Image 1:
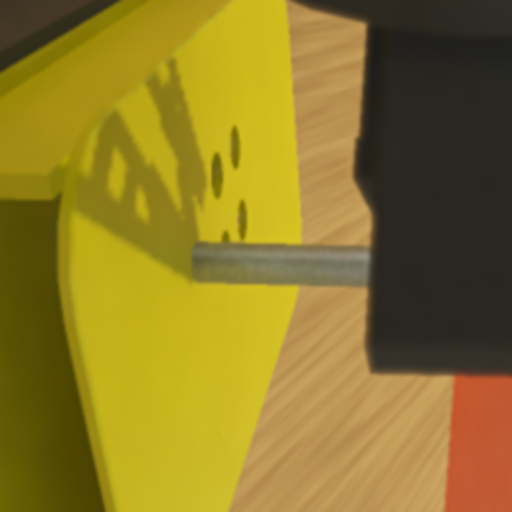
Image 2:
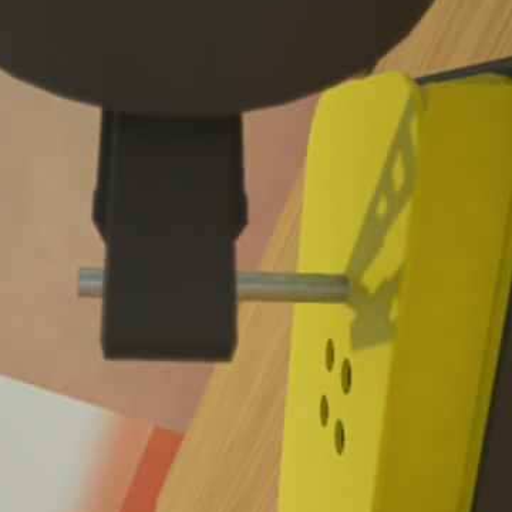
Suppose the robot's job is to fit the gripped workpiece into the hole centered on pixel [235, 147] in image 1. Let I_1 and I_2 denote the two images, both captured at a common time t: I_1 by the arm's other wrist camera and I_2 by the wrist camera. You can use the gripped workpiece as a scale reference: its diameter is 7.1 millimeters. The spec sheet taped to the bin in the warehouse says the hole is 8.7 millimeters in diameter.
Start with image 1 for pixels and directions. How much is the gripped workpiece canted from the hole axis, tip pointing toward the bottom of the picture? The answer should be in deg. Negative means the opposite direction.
0.0

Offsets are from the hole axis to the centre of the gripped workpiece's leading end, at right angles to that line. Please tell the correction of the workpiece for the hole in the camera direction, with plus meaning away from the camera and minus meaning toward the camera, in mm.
+28.9 mm

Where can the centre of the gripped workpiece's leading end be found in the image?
[197, 262]

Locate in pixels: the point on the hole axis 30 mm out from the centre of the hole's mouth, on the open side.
[386, 151]

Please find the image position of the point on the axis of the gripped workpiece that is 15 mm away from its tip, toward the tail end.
[286, 264]

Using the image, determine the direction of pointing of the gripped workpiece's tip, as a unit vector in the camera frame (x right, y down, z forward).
[-1.00, -0.02, -0.02]

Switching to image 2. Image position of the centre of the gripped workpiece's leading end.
[344, 288]

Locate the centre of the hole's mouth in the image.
[339, 437]

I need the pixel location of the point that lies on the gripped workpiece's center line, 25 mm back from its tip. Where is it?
[239, 286]

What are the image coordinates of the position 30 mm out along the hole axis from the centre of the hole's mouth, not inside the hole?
[215, 434]

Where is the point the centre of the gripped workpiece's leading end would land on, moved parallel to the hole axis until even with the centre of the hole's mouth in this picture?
[345, 288]

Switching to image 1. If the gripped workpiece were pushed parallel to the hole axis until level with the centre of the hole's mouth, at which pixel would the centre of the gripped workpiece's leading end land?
[196, 262]

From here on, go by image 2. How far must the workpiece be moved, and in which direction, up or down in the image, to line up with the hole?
35.5 mm down

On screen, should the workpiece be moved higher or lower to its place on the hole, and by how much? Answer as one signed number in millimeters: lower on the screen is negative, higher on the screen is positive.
-35.5 mm
